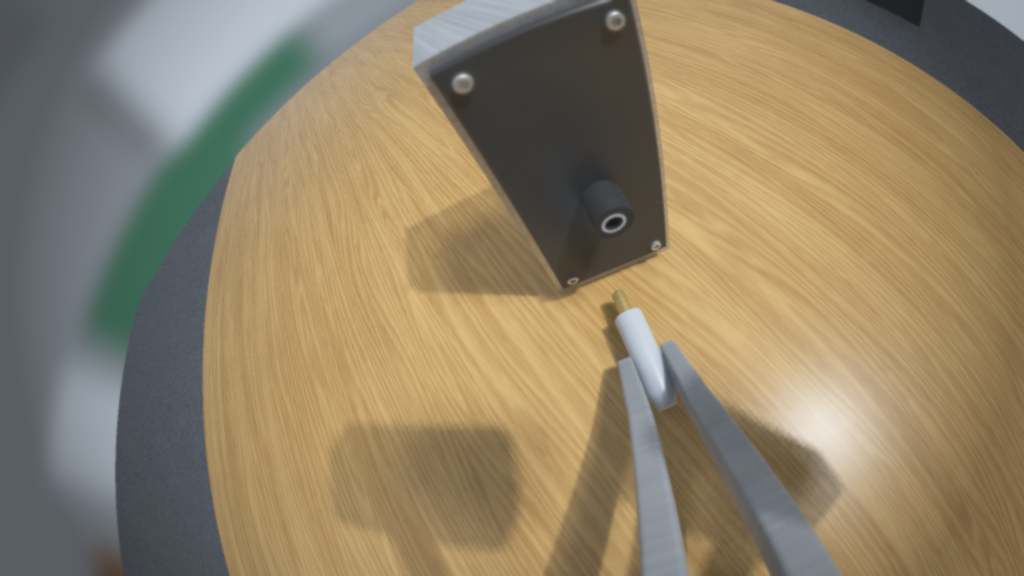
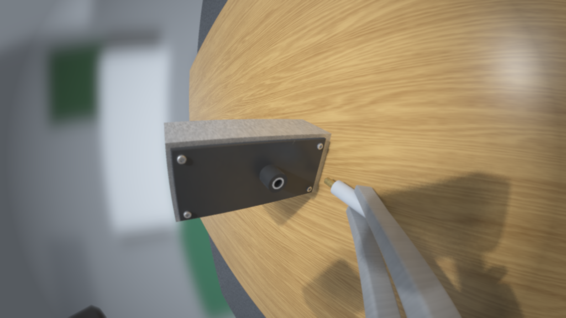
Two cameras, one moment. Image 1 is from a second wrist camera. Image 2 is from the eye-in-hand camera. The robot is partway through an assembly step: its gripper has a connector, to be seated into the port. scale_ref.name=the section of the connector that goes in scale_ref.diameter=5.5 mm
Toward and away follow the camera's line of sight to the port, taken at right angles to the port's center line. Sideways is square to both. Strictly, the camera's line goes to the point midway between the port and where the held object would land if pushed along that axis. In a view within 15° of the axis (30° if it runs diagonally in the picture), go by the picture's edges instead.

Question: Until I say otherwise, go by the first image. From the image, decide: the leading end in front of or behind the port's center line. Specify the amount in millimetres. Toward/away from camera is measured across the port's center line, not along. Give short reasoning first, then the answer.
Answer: The first image: leading end at [617, 292], port at [613, 223]
The second image: leading end at [325, 179], port at [278, 183]
Let g be the gap along the axis, d the offset away from the first image's camera, and s the offset to the right in the first image
s ≈ -9.1 mm
In the first image it looks 24.8 mm out along the axis: 0.8 g + 0.6 d + 0.03 s = 24.8
In the second image it looks 26.7 mm across the axis (right is positive): 0.78 d + 0.63 s = 26.7
Solving: g = 0.2 mm, d = 41.6 mm
Answer: behind, 41.6 mm
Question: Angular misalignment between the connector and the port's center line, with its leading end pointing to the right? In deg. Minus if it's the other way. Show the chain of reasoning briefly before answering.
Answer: Leading end at [617, 292]
30 mm back along its center line: [647, 360]
If it were straight, that would be at [644, 361]
The difference has a component of 3.3 px to the right
At about 2.75 px/mm, that's 3.3 / 2.75 = 1.2 mm
Its tail end leans asin(1.2 / 30) = 2° that way, so its leading end points to the left
Answer: -2
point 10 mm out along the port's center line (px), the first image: [626, 248]
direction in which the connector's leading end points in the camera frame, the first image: [-0.25, -0.80, 0.55]
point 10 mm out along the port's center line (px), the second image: [287, 192]
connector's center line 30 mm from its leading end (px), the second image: [356, 200]
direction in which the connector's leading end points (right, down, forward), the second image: [-0.54, -0.40, 0.74]
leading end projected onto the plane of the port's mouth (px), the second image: [325, 179]
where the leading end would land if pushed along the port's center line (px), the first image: [616, 292]
